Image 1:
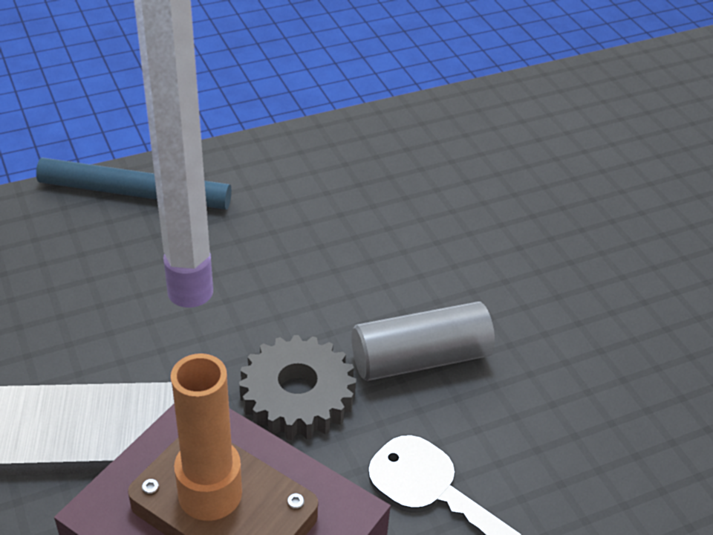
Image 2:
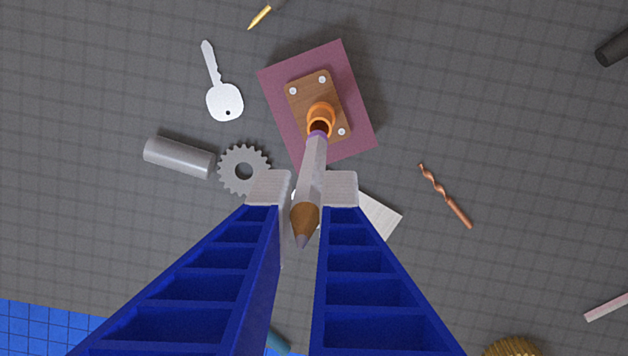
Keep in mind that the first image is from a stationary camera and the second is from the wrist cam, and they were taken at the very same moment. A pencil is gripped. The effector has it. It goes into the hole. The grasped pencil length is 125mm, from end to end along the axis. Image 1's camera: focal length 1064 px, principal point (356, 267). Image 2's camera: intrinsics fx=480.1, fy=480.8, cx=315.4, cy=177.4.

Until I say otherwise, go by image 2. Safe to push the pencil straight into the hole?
Yes. It's lined up and straight, so push it straight in.

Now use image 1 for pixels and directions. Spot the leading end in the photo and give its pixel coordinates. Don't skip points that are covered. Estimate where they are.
(190, 294)

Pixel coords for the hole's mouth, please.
(198, 374)

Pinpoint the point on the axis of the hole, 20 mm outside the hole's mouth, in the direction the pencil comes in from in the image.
(193, 317)

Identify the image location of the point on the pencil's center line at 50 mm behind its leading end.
(172, 109)

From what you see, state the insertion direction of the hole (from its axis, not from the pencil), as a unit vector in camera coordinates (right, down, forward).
[-0.04, 0.72, 0.70]

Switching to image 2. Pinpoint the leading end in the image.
(317, 139)

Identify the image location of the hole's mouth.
(319, 129)

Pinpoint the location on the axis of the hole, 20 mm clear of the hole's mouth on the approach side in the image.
(318, 136)

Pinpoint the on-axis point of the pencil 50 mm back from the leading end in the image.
(313, 166)

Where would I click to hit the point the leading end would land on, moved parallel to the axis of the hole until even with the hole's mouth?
(319, 129)

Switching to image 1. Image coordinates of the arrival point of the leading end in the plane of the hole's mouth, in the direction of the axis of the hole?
(198, 374)
